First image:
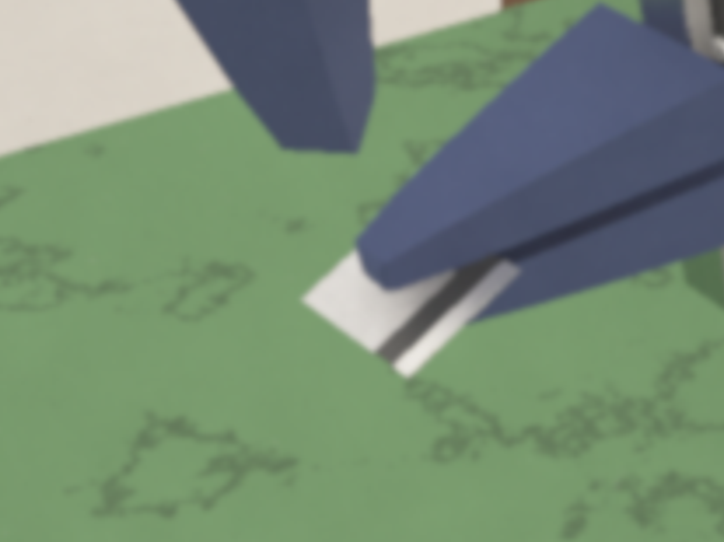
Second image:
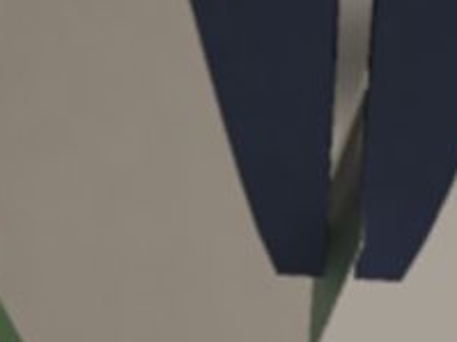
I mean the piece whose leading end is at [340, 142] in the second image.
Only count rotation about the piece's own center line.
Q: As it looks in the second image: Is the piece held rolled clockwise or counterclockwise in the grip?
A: Clockwise
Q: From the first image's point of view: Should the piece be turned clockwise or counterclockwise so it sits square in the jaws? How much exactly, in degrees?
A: Clockwise, 13°
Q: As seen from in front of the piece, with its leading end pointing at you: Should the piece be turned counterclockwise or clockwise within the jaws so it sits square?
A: Clockwise
